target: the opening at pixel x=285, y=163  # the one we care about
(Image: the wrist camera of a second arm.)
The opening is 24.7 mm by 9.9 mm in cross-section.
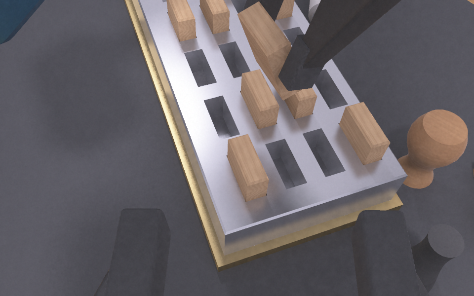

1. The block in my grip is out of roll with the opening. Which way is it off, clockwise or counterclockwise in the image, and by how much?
Counterclockwise, by 5°.
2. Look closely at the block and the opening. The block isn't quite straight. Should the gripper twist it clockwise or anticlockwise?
clockwise
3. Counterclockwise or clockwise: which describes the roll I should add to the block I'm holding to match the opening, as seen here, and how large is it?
Clockwise, 5°.
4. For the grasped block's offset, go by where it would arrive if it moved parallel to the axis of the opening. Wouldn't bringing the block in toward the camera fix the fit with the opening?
Yes
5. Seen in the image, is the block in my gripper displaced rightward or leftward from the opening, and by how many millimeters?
Leftward, 10 mm
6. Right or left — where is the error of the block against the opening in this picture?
Left
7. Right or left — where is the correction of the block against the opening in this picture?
Right
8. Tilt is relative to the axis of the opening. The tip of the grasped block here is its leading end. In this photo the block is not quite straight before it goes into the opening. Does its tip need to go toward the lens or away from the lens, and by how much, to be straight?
Toward the lens, 10°
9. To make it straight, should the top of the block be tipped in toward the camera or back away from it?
It should be tipped 10 degrees back away from the camera.
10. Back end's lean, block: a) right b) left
b
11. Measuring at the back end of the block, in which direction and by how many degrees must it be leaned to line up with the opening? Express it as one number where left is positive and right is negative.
-16°
